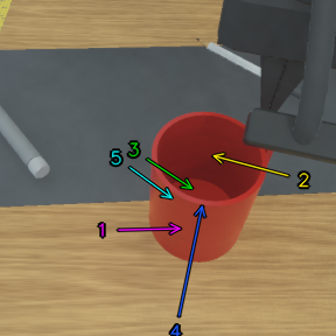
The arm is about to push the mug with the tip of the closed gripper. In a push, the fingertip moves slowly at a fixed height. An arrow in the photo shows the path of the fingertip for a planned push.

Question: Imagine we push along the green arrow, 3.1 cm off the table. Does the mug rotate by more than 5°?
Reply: No.
